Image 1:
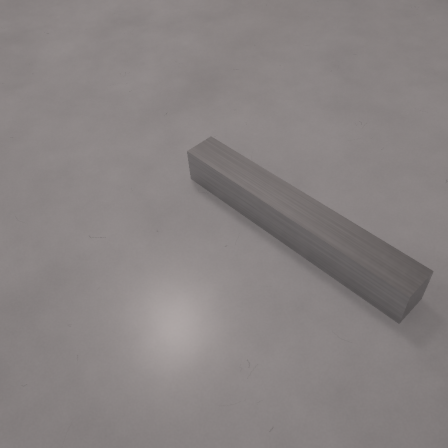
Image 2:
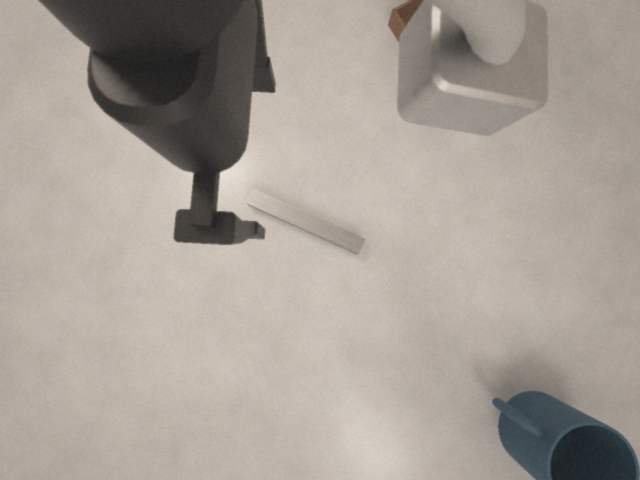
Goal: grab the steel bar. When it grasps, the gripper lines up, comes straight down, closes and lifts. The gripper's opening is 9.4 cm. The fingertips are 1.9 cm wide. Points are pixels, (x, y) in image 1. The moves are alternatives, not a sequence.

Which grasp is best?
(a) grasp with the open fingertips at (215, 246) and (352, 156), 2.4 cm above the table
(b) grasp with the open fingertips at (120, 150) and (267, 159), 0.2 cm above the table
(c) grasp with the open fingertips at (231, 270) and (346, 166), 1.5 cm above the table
(c)

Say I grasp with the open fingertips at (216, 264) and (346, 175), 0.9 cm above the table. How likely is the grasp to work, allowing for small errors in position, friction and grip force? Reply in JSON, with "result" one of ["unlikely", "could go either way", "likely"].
{"result": "likely"}

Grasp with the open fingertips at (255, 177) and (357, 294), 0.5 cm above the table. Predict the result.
A finger hits the steel bar on the way in.

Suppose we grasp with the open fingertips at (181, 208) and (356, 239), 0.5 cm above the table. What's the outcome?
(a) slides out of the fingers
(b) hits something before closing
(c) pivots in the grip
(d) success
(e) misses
b
